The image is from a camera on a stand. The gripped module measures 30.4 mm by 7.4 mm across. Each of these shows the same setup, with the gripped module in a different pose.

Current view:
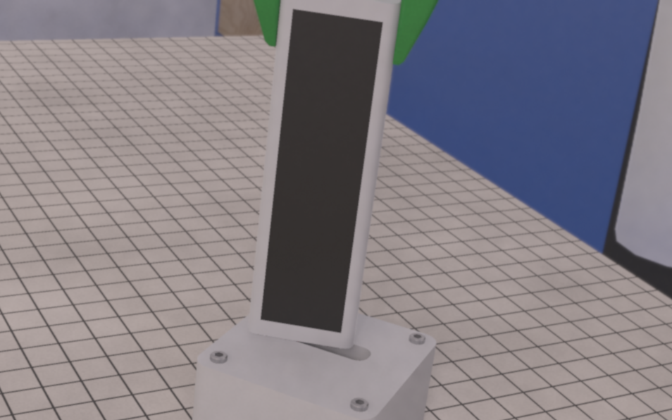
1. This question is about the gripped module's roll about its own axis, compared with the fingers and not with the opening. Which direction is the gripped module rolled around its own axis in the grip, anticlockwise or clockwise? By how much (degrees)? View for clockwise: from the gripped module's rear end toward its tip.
0°

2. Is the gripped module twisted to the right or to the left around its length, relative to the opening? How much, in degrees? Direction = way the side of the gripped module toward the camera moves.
right, 17°

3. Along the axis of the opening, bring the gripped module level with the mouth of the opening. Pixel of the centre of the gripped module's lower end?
(300, 336)

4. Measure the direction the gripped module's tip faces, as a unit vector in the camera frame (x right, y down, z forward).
[-0.12, 0.91, 0.39]

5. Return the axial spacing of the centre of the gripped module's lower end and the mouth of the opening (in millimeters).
0.2 mm

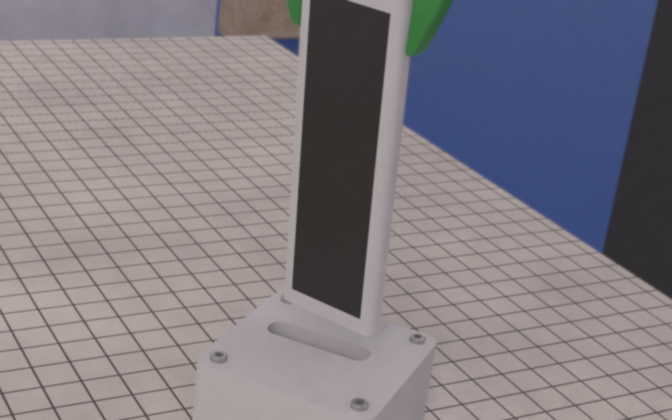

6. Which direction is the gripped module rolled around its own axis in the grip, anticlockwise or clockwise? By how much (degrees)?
0°

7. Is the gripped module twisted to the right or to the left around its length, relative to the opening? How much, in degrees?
left, 9°

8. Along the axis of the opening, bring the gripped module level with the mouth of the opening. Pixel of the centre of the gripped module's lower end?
(328, 338)

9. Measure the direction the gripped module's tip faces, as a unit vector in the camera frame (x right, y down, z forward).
[-0.07, 0.86, 0.51]

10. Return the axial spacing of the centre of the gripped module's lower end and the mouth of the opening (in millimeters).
8.3 mm

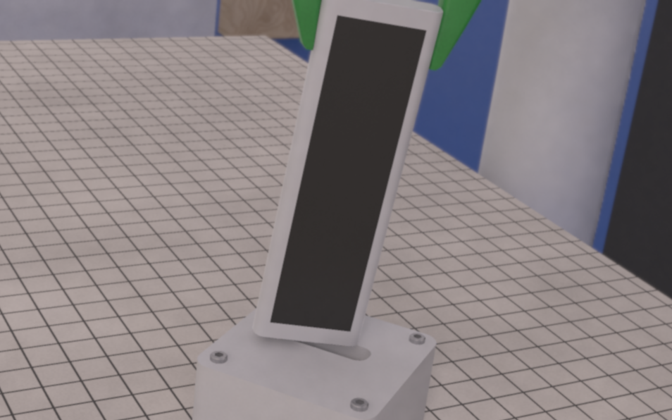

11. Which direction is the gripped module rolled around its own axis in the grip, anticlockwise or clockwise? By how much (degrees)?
0°

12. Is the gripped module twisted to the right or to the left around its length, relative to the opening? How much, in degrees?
right, 32°

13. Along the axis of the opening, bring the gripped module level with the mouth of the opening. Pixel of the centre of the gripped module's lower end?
(304, 339)

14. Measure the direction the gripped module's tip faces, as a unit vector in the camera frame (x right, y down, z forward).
[-0.21, 0.89, 0.42]

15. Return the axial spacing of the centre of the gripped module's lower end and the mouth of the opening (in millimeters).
1.5 mm

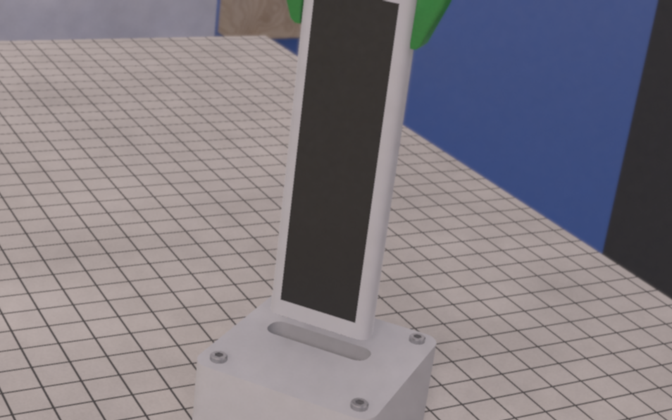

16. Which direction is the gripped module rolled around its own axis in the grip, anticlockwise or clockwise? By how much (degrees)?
0°

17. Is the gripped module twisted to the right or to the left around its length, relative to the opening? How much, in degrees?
0°

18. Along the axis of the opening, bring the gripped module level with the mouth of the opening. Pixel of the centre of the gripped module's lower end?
(318, 340)

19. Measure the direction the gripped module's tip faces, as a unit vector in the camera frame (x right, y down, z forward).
[-0.12, 0.92, 0.38]

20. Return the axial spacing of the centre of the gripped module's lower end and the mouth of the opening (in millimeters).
6.1 mm

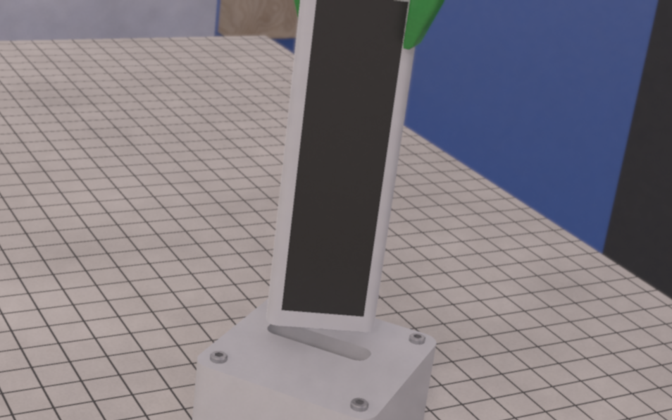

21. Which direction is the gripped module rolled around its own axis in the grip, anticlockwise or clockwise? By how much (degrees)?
anticlockwise, 27°

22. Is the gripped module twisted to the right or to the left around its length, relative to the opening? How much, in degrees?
right, 27°

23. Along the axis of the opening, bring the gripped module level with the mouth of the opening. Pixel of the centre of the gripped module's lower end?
(317, 341)

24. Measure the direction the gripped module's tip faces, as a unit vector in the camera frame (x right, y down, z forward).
[-0.12, 0.92, 0.38]

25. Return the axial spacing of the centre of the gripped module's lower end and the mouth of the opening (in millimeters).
5.8 mm

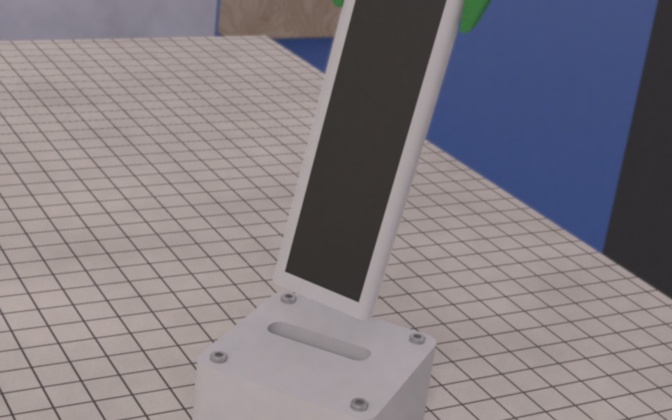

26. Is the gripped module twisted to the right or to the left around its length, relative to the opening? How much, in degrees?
right, 2°

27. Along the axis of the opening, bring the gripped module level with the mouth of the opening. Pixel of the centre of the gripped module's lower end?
(317, 335)

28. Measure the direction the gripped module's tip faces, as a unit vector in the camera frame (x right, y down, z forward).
[-0.24, 0.89, 0.39]

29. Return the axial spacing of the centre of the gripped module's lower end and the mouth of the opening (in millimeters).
12.1 mm

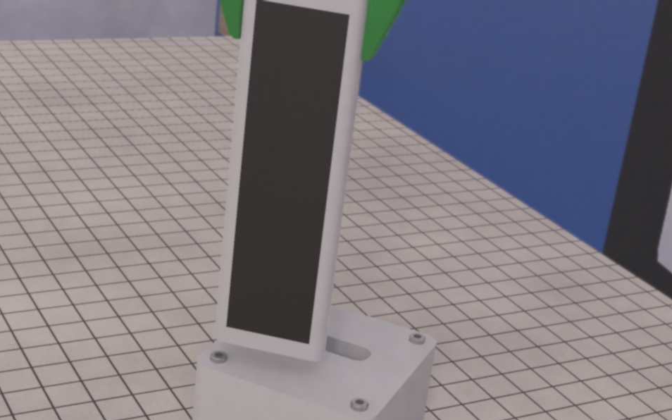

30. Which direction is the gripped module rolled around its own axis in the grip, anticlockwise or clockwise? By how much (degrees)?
0°

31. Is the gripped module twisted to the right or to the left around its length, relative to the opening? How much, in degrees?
right, 12°

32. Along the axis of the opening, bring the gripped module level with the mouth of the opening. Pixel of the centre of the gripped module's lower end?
(267, 361)

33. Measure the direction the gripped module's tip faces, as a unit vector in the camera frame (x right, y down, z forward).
[-0.12, 0.92, 0.38]

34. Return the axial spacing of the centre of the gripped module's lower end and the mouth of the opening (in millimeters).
4.9 mm

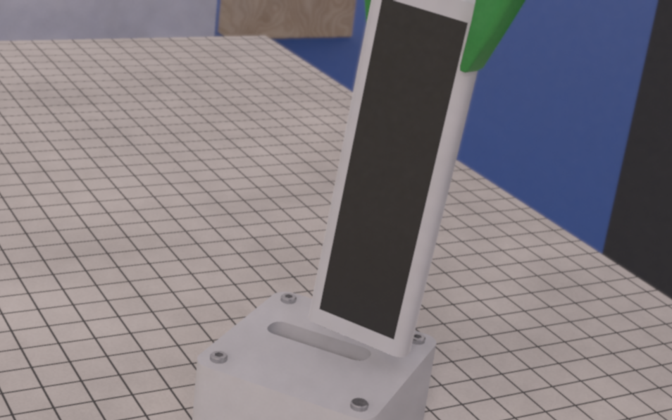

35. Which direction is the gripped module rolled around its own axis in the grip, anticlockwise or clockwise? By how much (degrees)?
anticlockwise, 19°

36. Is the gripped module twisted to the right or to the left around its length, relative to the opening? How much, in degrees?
left, 2°

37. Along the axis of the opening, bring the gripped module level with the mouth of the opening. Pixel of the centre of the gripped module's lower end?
(355, 354)

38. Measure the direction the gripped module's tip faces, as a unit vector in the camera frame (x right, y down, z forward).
[-0.18, 0.90, 0.41]

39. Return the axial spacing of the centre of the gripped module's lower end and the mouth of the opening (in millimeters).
6.4 mm
